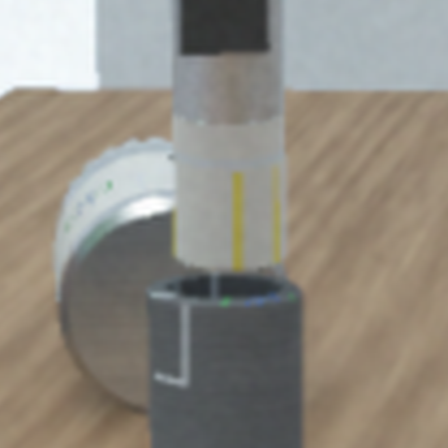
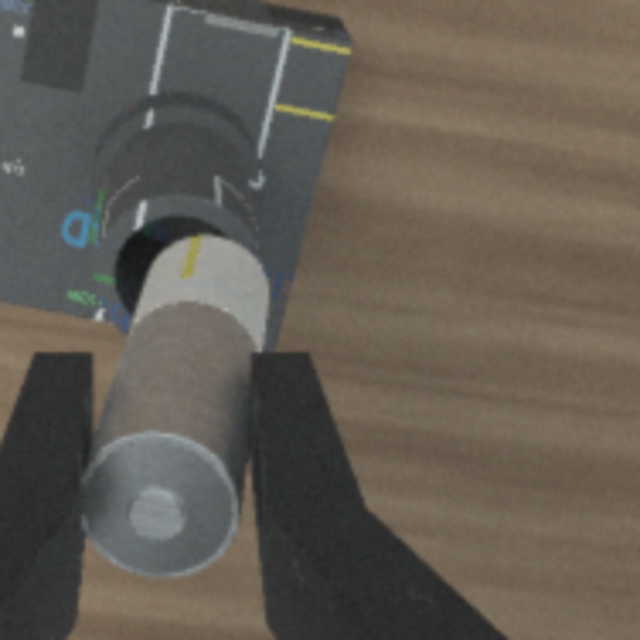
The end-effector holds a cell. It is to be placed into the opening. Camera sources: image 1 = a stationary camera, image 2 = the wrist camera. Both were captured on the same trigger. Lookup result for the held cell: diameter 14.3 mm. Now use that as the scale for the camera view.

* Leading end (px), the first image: (230, 256)
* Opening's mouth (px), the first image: (224, 287)
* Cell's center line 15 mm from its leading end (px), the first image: (228, 148)
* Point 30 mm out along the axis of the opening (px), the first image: (220, 63)
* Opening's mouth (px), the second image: (177, 275)
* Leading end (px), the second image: (207, 292)
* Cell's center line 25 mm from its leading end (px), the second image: (186, 384)
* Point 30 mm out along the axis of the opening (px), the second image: (178, 383)
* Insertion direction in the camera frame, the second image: [0.01, -0.34, 0.94]
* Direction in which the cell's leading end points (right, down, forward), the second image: [0.11, -0.34, 0.93]
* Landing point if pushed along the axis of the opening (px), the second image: (206, 281)
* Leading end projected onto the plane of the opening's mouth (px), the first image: (230, 282)
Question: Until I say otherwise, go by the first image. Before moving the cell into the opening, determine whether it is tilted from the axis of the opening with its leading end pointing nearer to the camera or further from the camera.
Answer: Further
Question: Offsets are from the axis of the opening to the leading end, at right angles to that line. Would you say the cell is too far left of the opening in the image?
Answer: No
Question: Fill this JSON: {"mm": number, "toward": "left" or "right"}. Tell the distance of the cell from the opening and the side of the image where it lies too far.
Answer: {"mm": 0.8, "toward": "right"}
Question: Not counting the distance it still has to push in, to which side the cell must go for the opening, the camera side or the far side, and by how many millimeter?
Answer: To the camera side, 3.4 mm.
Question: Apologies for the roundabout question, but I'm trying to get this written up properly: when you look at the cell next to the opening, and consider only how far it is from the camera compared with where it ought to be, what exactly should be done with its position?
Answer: Move it closer to the camera
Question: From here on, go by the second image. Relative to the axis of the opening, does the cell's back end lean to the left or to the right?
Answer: Left
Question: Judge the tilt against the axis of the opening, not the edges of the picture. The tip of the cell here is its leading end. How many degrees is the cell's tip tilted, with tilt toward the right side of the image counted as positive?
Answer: 6°
